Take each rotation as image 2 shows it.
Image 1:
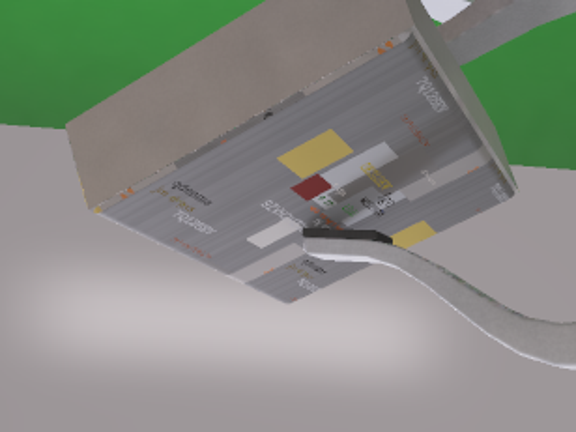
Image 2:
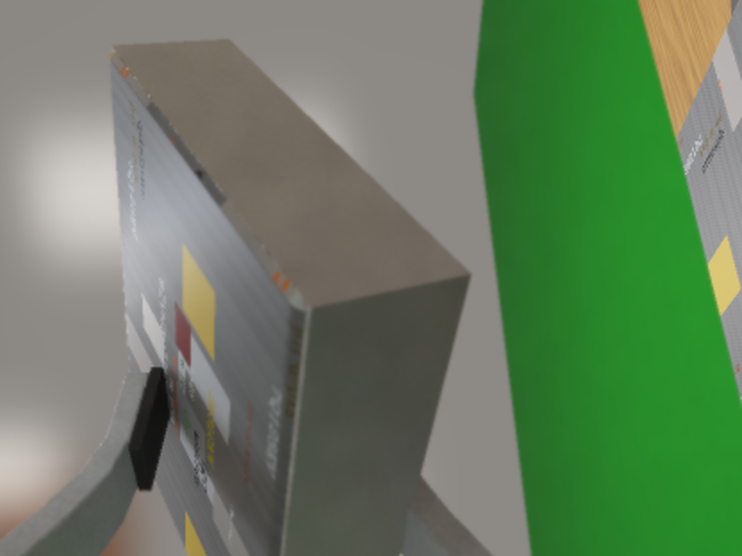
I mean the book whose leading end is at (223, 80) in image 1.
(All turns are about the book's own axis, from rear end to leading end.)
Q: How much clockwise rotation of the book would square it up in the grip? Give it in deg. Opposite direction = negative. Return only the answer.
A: 28
